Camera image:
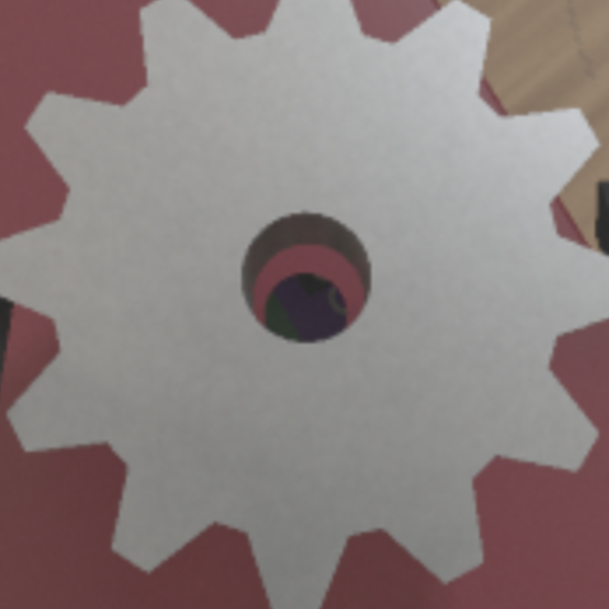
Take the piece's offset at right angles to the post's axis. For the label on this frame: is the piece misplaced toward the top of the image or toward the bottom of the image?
Top
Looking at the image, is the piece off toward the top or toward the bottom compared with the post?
It's off toward the top of the image.
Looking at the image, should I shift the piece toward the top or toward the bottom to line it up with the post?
Shift it toward the bottom of the image.
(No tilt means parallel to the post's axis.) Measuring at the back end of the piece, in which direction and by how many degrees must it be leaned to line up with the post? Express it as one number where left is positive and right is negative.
-2°
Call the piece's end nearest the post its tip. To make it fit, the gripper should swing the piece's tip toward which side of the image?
Left
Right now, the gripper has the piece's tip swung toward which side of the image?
Right
